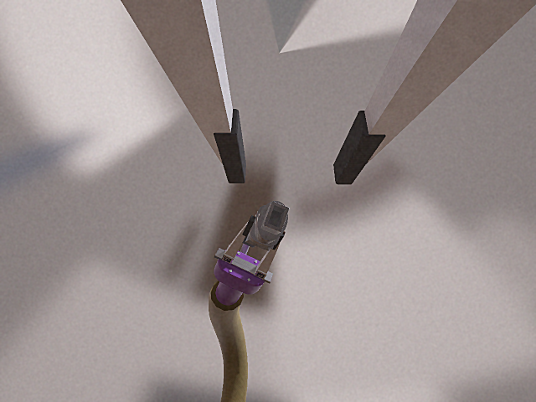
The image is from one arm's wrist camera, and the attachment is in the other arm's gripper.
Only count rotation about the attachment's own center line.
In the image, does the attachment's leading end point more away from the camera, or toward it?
toward
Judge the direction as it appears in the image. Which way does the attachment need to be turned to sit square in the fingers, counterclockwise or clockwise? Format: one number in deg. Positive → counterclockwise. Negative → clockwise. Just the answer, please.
-4.4
